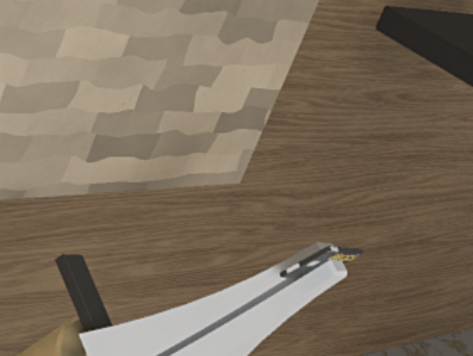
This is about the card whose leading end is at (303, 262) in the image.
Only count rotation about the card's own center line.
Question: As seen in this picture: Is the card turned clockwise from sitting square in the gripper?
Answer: yes
